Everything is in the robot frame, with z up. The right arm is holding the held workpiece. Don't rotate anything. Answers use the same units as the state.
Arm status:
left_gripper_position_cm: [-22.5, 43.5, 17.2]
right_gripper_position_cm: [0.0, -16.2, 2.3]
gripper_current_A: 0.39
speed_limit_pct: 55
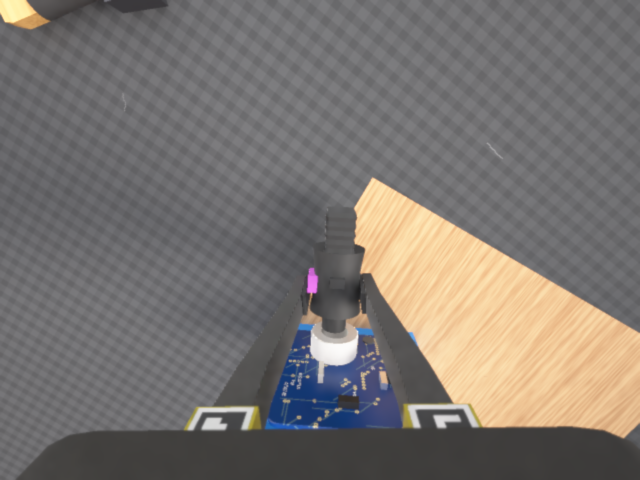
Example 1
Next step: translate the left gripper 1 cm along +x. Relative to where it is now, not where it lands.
[1.0, 0.0, 0.0]
